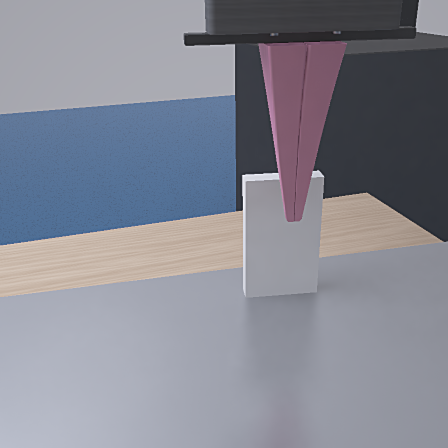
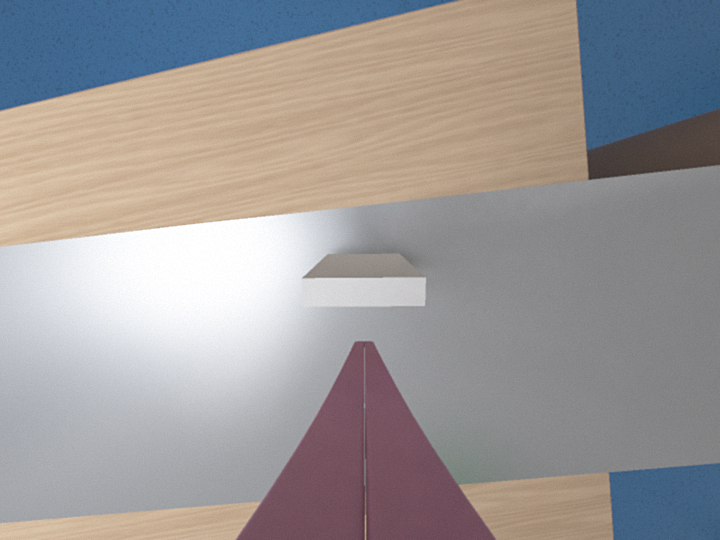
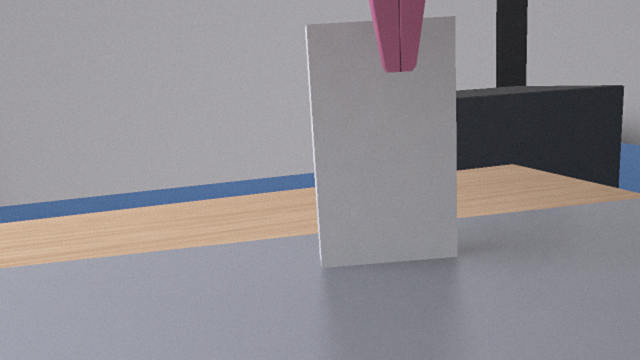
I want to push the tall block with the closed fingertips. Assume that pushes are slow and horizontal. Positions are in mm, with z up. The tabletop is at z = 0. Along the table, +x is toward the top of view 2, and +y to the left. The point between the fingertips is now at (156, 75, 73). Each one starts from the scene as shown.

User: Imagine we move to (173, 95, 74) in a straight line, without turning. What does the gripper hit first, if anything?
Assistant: Nothing

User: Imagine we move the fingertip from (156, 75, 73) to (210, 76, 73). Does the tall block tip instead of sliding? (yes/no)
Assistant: yes

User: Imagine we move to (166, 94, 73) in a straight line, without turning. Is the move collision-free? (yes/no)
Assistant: yes

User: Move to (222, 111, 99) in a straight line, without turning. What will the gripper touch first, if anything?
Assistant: The tall block
